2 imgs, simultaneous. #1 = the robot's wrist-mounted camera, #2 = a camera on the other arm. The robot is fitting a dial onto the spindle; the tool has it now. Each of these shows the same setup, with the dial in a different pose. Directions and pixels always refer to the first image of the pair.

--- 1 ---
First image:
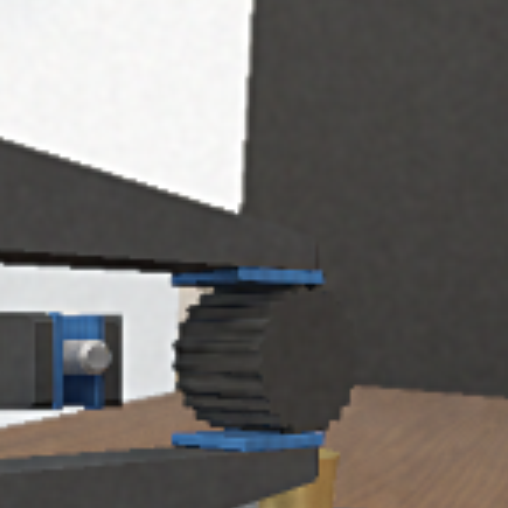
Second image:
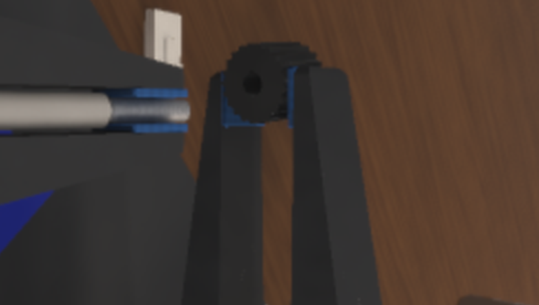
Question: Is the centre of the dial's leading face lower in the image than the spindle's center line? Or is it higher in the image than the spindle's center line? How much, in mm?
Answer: Lower, 0.3 mm
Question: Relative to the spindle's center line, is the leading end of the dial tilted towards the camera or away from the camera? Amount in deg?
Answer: Towards, 5°
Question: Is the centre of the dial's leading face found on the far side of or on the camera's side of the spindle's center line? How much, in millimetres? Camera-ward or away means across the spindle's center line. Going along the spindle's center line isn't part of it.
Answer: Far side, 6.5 mm
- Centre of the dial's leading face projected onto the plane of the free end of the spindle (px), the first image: (133, 358)

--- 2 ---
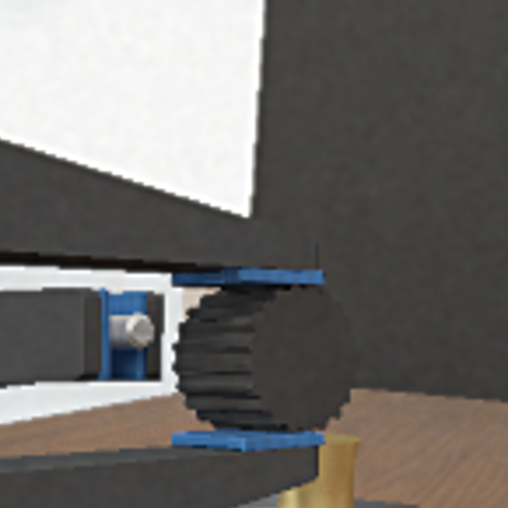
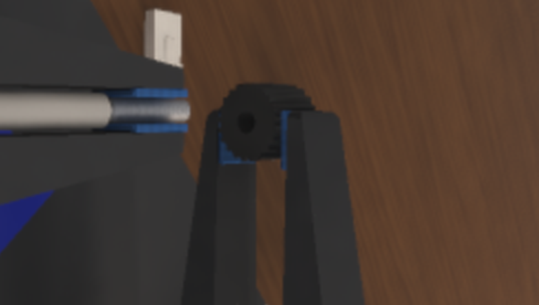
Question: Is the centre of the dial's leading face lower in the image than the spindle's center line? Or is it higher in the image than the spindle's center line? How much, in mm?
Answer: Lower, 4.6 mm
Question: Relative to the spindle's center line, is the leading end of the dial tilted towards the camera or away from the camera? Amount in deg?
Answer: 0°
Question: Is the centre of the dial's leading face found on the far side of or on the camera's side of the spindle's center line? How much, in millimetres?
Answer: Camera's side, 3.1 mm
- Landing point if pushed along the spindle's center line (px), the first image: (127, 360)

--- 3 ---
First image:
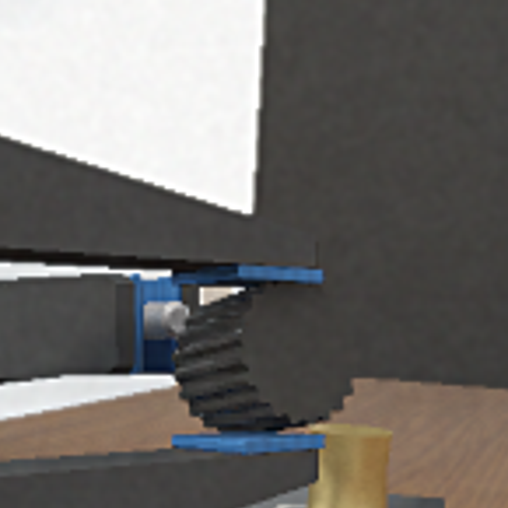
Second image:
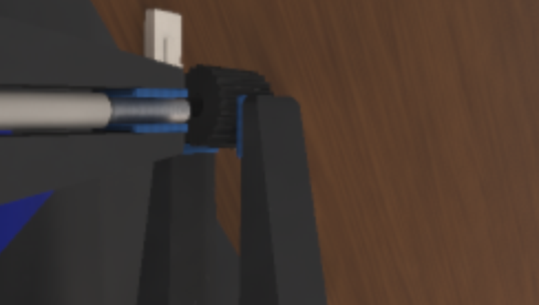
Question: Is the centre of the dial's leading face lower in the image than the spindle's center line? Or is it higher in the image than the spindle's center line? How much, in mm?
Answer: Lower, 7.2 mm
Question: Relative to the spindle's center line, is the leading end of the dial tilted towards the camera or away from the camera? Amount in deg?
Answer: Away, 4°
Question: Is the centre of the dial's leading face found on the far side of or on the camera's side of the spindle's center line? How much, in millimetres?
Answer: Far side, 1.1 mm
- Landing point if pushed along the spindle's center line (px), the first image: (186, 368)
